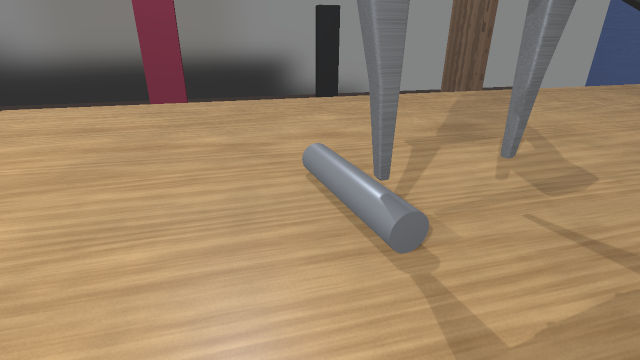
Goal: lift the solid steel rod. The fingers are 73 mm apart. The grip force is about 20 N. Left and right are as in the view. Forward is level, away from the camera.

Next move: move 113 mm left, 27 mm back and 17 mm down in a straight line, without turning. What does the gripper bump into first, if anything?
The solid steel rod
